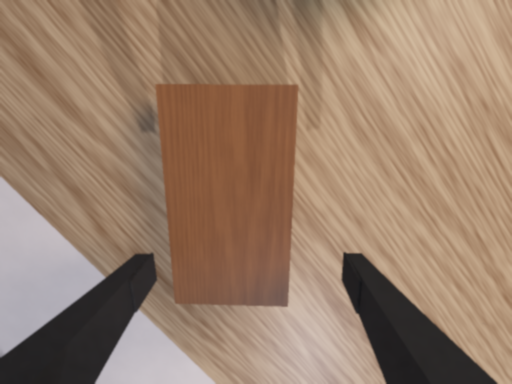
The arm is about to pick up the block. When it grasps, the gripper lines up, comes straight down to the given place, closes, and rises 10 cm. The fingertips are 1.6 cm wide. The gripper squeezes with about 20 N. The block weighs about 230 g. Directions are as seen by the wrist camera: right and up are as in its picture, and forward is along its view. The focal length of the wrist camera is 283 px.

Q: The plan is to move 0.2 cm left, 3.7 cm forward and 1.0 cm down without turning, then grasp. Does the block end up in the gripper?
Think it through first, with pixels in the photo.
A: Open fingertips: [173, 266] and [321, 266]
Their height above the table: 2.8 cm
Way in: clear.
The fingers overlap it by 2.3 cm from their tips.
Width at the pads: 6.4 cm
Once gripped, the pads press on it head-on.
Weight: about 230 g
Center of mass: [234, 193], 4.8 cm horizontally from the middle of where it's gripped
The pads can hold that.
Answer: Yes.

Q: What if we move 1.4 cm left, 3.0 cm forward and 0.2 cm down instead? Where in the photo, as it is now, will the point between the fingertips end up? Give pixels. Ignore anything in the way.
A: [226, 257]

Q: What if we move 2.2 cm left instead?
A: [203, 266]
